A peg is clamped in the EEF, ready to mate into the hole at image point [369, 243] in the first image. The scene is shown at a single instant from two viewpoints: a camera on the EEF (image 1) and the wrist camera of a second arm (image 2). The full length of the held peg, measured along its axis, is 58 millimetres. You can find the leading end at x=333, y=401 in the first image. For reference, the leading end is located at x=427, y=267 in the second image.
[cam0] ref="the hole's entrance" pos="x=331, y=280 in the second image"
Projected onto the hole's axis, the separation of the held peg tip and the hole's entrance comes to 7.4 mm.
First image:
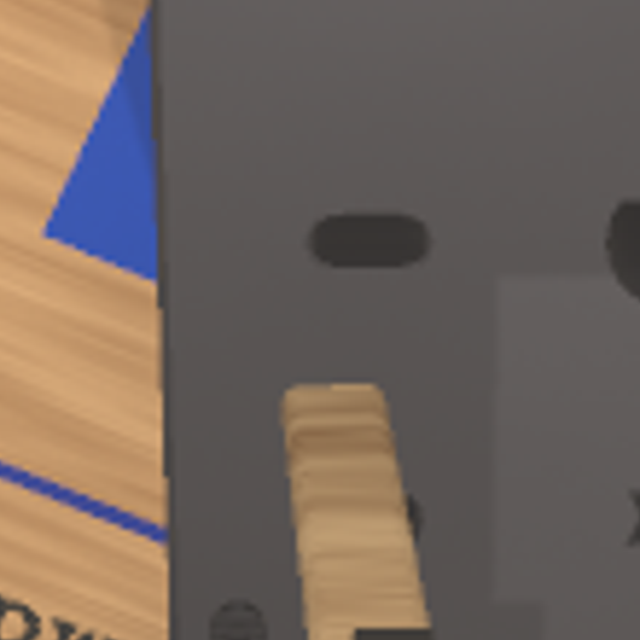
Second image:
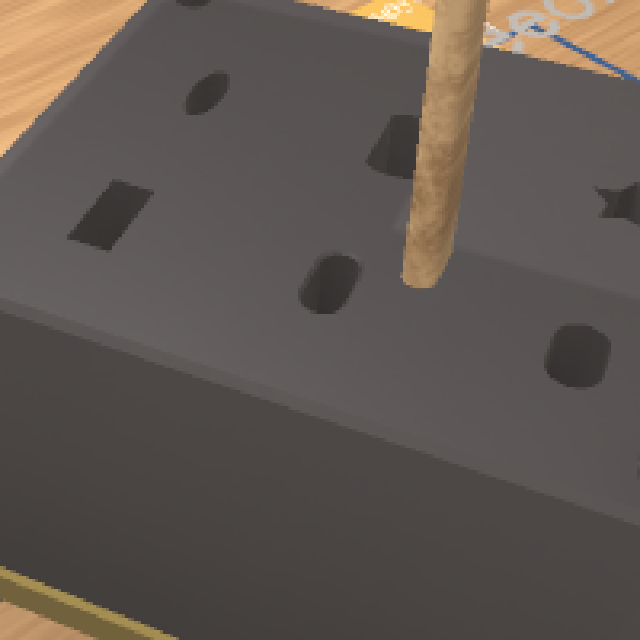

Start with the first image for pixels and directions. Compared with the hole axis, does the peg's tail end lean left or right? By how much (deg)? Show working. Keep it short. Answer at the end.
Leading end at x=333, y=401
30 mm back along its center line: x=363, y=601
If it were straight, that would be at x=331, y=608
The difference has a component of 32.8 px right
At about 15.77 px/mm, that's 32.8 / 15.77 = 2.1 mm
Its tail end leans asin(2.1 / 30) = 4° that way, so its leading end points left
=> Right, 4 degrees
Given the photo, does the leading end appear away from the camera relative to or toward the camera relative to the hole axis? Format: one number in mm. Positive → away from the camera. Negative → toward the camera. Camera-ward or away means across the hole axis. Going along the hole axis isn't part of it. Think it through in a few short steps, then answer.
The first image: leading end at x=333, y=401, hole at x=369, y=243
The second image: leading end at x=427, y=267, hole at x=331, y=280
Let g be the gap along the axis, d the offset away from the first image's camera, and s the offset to the right in the first image
s ≈ -2.7 mm
In the first image it looks 11.5 mm out along the axis: 0.39 g + 0.92 d + 0.01 s = 11.5
In the second image it looks 2.0 mm out along the axis: 0.74 g - 0.2 d + 0.64 s = 2.0
Solving: g = 7.6 mm, d = 9.3 mm
=> 9.3
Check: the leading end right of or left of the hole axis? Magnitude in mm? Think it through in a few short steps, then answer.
Leading end at x=333, y=401, hole at x=369, y=243
Gap along the axis ≈ 7.4 mm
Pushed straight in, it lands at x=333, y=358
Its miss has a component of 36.2 px left
Scale that way ≈ 13.4 px/mm
Offset = 36.2 / 13.4 = 2.7 mm
=> Left, 2.7 mm
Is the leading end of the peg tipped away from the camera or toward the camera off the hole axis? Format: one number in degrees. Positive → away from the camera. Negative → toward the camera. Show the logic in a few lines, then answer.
If it were straight, the peg would be seen about 26° from end-on
It's seen about 25° from end-on
Its tail end leans 26 - 25 = 1° toward the camera, so its leading end points away from the camera
=> 1
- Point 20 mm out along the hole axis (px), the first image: x=371, y=358
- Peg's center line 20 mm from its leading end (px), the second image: x=454, y=67
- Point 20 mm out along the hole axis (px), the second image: x=346, y=106
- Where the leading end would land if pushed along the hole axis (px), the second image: x=418, y=328
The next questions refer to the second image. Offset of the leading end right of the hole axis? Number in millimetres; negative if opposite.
8.3
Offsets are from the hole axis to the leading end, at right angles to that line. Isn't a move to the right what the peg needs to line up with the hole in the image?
No
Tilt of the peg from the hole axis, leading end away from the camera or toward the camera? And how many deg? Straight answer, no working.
Toward, 4 degrees
